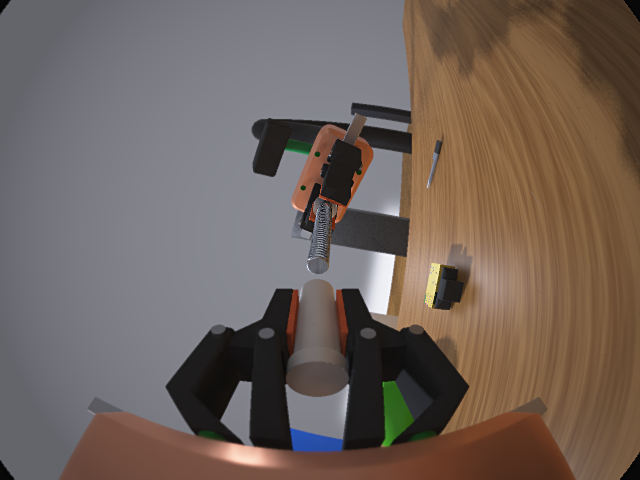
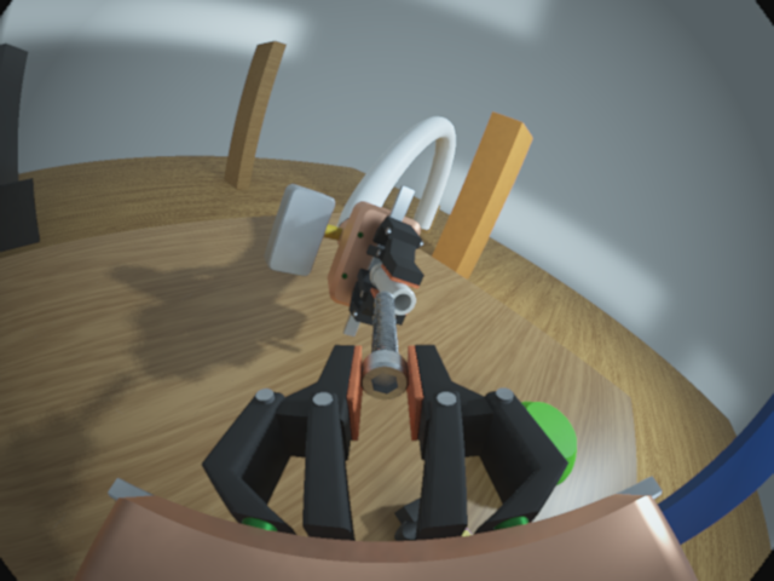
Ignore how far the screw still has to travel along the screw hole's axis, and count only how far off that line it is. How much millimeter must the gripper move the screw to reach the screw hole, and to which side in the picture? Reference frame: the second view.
10.7 mm to the right

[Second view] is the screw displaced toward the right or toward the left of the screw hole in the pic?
toward the left

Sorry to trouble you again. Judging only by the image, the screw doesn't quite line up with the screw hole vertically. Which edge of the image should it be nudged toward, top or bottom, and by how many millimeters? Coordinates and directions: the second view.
Bottom, 4.2 mm

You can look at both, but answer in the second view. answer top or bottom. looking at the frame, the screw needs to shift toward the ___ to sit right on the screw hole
bottom

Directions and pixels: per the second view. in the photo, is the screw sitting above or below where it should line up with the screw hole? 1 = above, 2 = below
1

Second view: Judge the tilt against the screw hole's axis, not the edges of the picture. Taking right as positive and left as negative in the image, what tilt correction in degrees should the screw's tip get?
-13°
